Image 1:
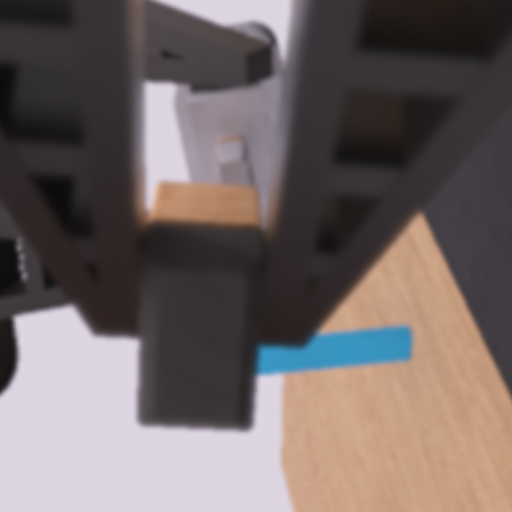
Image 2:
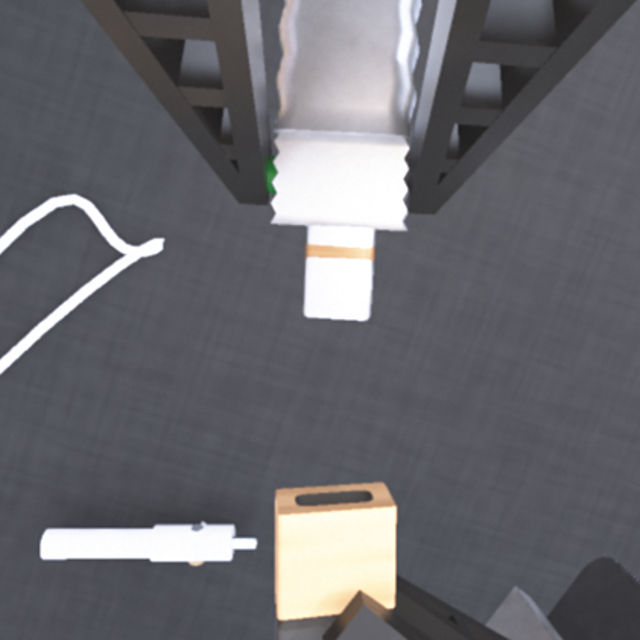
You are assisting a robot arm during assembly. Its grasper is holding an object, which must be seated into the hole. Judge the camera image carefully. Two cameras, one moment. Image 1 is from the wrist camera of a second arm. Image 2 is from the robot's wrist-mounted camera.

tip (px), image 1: (238, 198)
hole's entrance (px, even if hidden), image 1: (203, 263)
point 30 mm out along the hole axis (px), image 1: (207, 192)
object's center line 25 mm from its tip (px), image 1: (236, 146)
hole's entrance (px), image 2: (334, 498)
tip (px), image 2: (337, 316)
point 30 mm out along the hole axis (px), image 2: (335, 289)
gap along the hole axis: 25.6 mm
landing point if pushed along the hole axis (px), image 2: (335, 488)
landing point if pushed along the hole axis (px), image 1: (241, 259)

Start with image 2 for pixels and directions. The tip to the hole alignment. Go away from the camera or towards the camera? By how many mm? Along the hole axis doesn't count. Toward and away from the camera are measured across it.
3.8 mm towards

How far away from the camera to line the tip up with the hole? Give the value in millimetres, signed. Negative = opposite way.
-3.8

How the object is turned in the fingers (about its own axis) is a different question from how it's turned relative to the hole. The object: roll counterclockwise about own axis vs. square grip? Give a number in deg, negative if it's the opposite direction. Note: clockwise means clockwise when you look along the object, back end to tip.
-7.8

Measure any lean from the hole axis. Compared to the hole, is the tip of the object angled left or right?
Left.

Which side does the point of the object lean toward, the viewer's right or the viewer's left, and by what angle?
The viewer's left, 2.4°

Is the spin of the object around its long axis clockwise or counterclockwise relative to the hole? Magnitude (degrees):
14.5 degrees clockwise

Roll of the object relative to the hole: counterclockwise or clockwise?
clockwise

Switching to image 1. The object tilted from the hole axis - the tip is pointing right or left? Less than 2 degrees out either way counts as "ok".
ok

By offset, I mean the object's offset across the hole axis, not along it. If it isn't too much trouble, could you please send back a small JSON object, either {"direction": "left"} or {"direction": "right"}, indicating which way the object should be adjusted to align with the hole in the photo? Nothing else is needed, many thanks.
{"direction": "left"}

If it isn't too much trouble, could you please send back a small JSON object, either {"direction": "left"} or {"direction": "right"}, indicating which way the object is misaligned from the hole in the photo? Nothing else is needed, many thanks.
{"direction": "right"}
